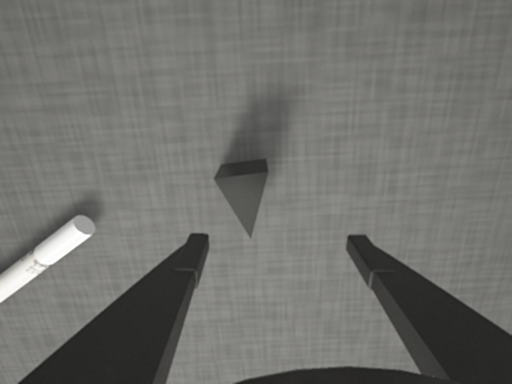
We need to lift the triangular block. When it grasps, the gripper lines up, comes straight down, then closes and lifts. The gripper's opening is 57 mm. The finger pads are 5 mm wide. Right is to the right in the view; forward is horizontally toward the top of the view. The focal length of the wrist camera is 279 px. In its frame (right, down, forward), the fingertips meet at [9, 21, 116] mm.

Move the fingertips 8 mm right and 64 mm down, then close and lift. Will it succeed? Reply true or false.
false
